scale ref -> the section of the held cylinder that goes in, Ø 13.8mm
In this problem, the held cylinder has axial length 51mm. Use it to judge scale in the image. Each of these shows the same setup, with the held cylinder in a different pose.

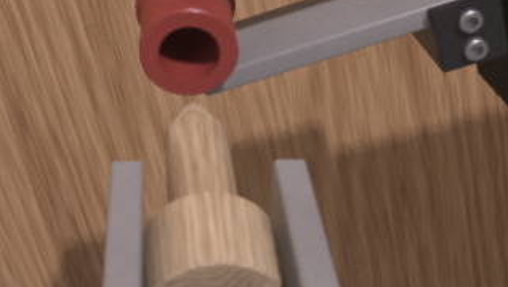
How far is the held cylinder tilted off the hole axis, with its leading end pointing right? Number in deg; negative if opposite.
-2

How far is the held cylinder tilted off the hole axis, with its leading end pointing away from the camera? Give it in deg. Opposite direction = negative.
-6

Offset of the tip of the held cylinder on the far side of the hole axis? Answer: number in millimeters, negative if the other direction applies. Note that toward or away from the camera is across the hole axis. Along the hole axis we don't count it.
10.4
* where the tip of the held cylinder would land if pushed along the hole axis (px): (190, 93)

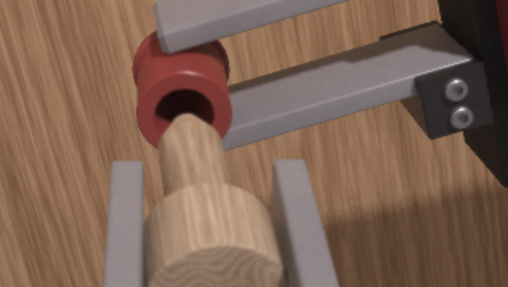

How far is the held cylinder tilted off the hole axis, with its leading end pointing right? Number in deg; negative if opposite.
-4

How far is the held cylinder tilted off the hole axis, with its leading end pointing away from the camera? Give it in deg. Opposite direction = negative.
-4

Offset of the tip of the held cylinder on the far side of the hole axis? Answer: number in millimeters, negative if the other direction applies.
-2.0
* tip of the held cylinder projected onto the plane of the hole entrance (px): (184, 108)

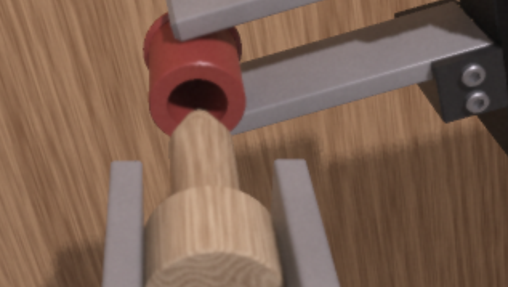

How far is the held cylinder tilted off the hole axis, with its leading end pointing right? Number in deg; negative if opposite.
0

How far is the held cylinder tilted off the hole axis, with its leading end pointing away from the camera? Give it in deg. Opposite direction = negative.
0

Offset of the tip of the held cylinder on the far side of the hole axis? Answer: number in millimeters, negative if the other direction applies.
0.0
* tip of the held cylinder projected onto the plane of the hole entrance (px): (197, 104)

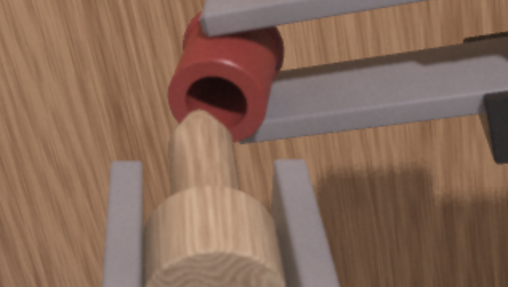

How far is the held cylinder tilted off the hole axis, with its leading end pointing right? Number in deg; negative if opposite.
-14

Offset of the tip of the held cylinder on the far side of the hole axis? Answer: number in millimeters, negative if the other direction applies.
3.9
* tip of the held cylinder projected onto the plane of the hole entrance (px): (201, 113)

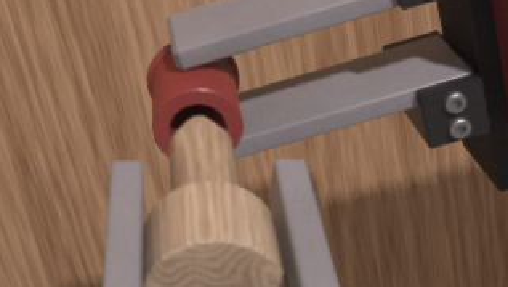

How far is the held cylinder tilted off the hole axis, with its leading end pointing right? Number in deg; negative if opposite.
0

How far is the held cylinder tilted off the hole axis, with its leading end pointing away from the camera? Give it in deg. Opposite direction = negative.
0

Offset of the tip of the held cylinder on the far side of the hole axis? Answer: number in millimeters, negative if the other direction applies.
-10.7
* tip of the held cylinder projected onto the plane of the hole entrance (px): (195, 91)
